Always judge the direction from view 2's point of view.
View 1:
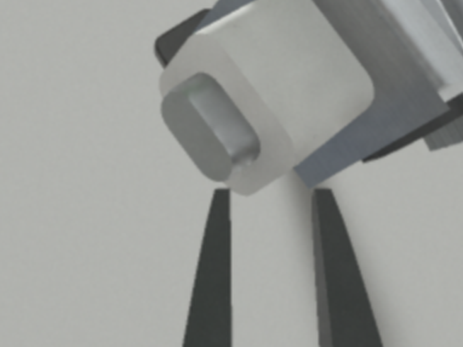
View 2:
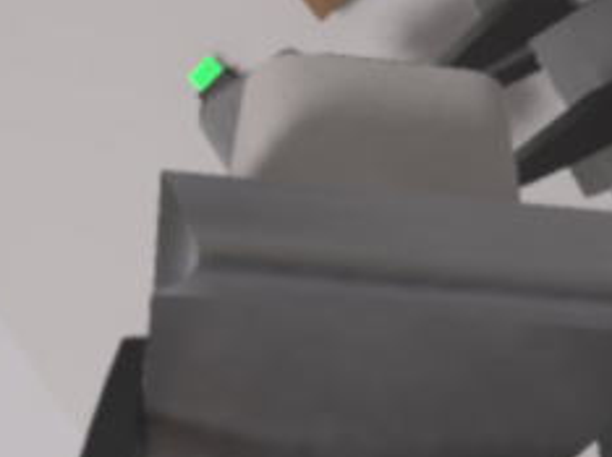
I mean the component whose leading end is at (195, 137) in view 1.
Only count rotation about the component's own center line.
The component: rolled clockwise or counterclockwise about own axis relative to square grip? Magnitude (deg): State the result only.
9 degrees clockwise
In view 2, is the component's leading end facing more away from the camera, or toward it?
Away
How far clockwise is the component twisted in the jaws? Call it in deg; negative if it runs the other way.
9
